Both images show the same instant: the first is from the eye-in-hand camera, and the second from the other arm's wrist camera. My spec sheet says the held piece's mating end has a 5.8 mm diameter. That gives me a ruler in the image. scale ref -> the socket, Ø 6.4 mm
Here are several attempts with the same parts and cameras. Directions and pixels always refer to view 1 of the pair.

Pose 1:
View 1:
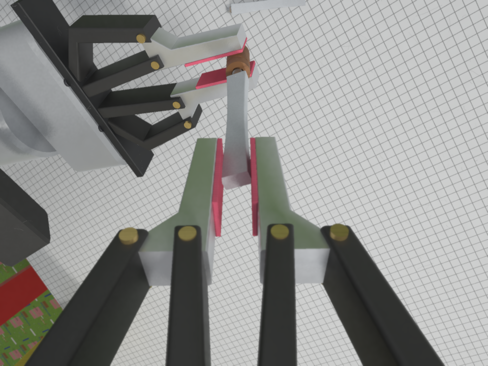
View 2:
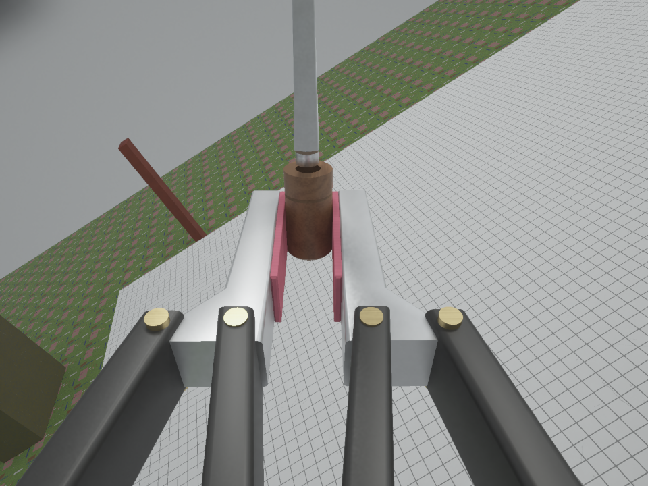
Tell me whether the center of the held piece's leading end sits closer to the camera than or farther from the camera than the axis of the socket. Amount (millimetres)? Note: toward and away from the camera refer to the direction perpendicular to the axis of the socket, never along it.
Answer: 0 mm

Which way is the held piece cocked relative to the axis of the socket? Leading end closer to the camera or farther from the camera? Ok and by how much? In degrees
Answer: 0°
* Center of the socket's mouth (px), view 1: (238, 73)
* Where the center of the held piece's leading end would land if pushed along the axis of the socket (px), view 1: (237, 72)
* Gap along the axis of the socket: 1 mm

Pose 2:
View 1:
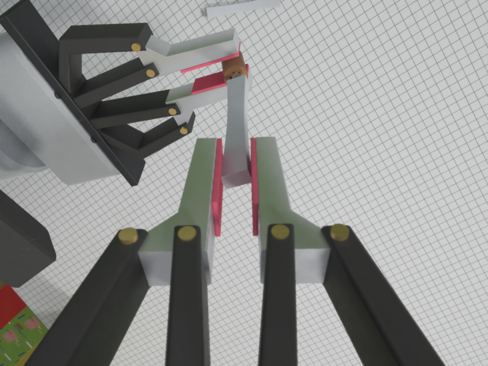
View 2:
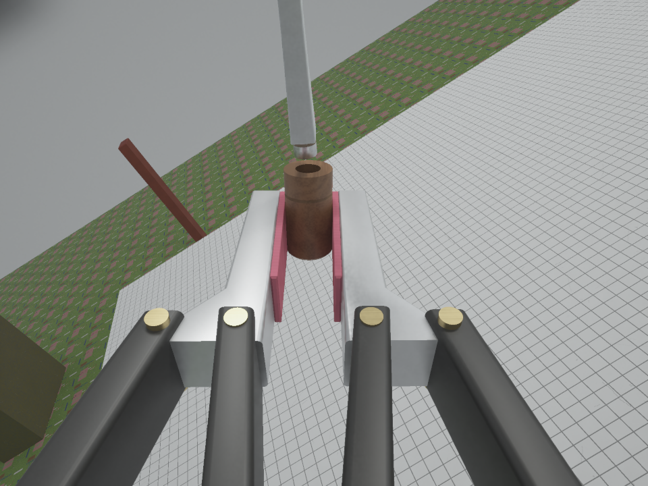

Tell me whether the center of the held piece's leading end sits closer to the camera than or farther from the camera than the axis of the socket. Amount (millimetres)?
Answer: 1 mm closer

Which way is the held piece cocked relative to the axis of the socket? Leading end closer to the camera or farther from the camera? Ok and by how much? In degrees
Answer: 3° farther
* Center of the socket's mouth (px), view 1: (235, 77)
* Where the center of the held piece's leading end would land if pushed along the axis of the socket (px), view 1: (237, 75)
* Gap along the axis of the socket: 3 mm

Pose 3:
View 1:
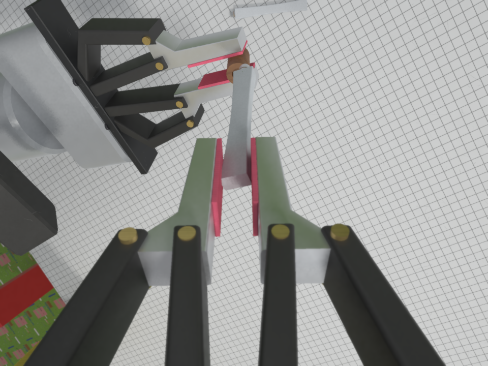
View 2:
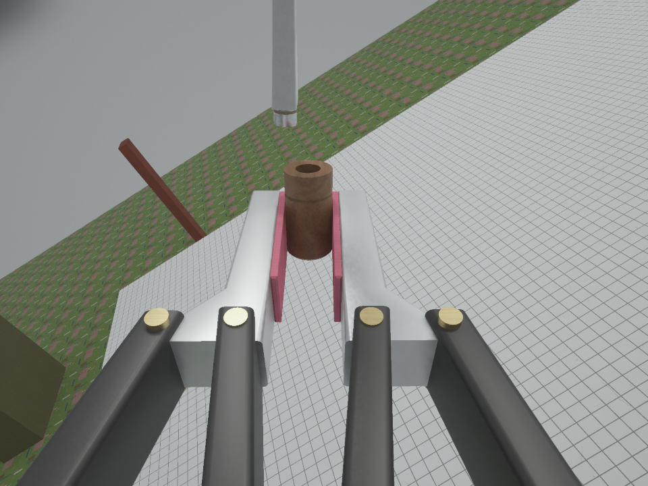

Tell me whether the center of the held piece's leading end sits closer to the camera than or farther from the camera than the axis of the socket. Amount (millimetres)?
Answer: 8 mm closer

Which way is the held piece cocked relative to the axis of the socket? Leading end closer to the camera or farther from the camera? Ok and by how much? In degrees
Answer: 3° closer
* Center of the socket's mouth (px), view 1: (238, 74)
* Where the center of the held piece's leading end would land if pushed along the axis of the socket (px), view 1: (245, 60)
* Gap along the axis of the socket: 10 mm
